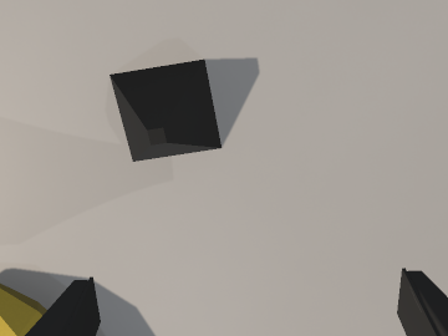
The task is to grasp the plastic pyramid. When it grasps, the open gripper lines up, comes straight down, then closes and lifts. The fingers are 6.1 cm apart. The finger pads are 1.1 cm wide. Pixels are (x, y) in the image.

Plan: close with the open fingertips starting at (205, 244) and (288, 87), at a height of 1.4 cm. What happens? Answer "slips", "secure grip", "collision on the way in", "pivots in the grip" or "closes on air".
closes on air
